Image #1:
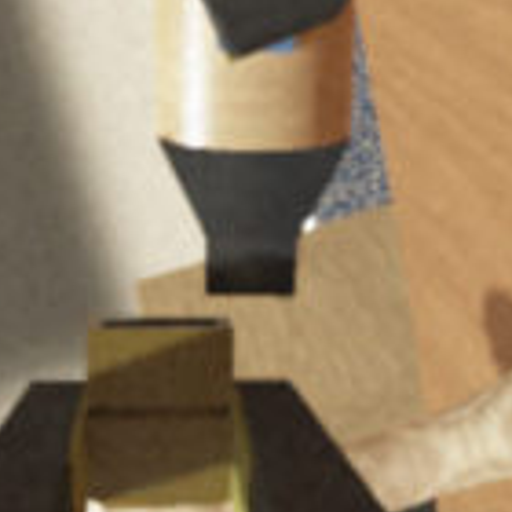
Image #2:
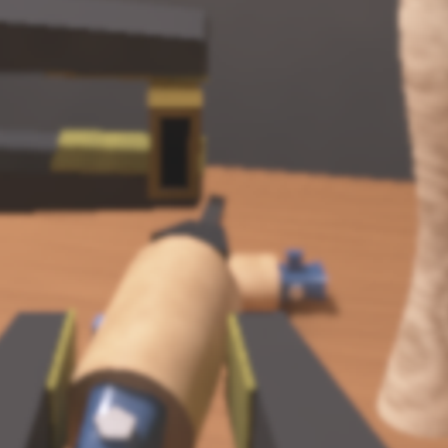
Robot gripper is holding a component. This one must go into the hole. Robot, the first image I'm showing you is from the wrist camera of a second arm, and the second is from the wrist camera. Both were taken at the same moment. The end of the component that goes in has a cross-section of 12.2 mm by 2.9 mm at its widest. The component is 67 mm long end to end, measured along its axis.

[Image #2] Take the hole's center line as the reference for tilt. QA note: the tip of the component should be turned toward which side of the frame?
Left
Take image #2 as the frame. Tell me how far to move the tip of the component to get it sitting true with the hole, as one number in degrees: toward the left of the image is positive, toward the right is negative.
16°
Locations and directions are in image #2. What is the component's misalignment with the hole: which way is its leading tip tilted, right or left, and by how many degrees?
Right, 16 degrees
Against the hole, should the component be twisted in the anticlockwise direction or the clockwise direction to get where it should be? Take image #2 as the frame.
anticlockwise
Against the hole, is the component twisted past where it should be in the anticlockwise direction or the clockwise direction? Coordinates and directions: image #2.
clockwise
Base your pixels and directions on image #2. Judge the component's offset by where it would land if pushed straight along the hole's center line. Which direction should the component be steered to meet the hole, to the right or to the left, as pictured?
It should be steered to the left.
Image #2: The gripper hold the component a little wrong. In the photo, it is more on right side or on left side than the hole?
Right side
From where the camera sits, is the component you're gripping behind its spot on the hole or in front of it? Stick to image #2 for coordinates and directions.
Behind
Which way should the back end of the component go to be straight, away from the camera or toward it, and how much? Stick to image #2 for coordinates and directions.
Away from the camera, 2 degrees.
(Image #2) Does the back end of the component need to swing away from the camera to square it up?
Yes
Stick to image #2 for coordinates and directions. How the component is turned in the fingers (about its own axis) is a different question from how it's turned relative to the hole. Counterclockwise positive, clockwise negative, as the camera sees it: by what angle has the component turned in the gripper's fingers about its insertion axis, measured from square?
-5°
